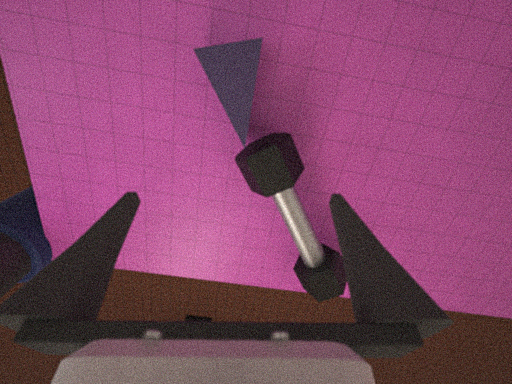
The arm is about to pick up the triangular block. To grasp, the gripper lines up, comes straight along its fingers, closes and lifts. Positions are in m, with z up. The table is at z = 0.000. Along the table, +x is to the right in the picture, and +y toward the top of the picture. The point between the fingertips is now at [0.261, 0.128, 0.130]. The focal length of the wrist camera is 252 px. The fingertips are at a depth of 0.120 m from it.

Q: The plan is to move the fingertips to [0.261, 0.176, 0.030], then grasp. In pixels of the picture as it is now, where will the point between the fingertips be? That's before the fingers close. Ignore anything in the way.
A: [242, 77]

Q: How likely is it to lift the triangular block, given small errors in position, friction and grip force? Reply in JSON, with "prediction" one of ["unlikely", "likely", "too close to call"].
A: {"prediction": "likely"}

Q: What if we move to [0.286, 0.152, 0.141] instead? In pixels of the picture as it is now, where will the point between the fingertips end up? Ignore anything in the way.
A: [293, 155]

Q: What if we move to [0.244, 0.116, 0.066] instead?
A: [218, 171]

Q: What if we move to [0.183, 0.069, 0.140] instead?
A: [93, 301]

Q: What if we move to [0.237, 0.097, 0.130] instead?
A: [190, 248]

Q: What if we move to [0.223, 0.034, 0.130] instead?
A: [181, 327]

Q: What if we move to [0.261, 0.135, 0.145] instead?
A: [230, 197]

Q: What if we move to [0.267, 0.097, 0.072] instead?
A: [250, 197]

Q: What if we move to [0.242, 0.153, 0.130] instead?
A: [187, 144]
